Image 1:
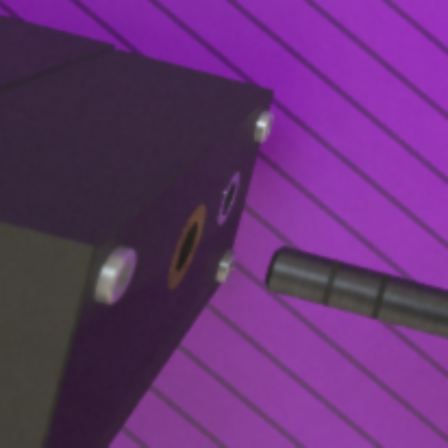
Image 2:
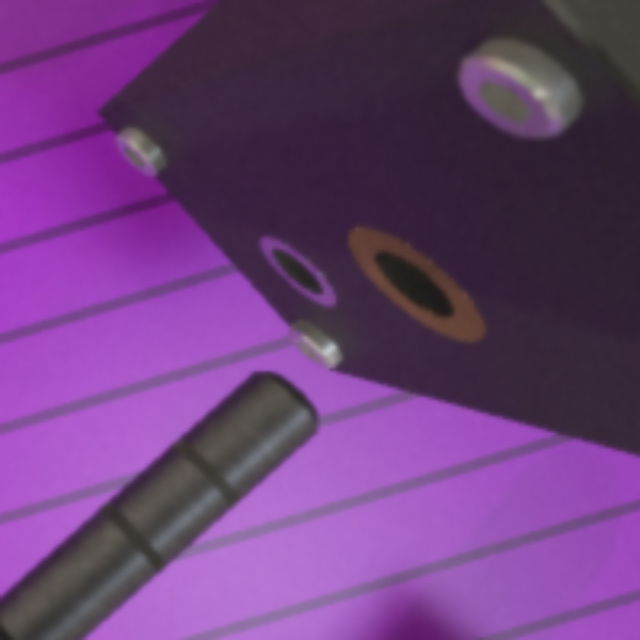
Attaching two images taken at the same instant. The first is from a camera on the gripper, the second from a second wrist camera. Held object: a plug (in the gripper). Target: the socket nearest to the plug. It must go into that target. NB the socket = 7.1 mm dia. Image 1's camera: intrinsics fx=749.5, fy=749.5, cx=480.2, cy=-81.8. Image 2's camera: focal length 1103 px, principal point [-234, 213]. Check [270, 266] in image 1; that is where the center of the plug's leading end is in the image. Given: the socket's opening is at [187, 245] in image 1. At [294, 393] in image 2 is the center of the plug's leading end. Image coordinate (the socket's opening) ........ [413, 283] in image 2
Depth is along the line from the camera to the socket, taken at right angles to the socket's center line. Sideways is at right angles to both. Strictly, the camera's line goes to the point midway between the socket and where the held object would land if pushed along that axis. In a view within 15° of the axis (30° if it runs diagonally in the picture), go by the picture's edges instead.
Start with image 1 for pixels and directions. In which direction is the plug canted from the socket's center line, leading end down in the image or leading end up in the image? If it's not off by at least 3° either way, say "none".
none
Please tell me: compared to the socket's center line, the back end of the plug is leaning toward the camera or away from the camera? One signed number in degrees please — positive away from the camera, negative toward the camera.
0
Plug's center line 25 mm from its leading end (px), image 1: [431, 309]
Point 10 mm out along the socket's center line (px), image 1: [252, 262]
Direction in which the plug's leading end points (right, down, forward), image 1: [-0.96, -0.26, -0.01]
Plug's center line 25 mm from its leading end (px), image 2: [56, 604]
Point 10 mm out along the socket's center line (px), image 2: [318, 369]
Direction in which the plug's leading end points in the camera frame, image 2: [0.75, -0.66, 0.00]
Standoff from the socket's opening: 12.7 mm
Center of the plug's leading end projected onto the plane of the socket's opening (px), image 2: [414, 285]
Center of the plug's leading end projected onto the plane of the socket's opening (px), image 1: [187, 244]
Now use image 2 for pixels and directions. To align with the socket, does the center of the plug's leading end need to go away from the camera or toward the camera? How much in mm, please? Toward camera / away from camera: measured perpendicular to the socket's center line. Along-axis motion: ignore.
Toward, 0.1 mm
